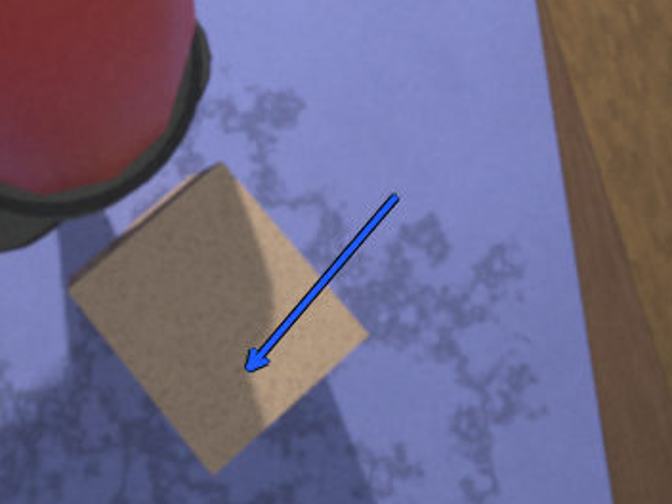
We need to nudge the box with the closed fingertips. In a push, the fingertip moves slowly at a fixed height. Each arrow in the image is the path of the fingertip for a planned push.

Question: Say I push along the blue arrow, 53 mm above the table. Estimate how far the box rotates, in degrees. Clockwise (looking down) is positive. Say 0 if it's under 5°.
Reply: 39
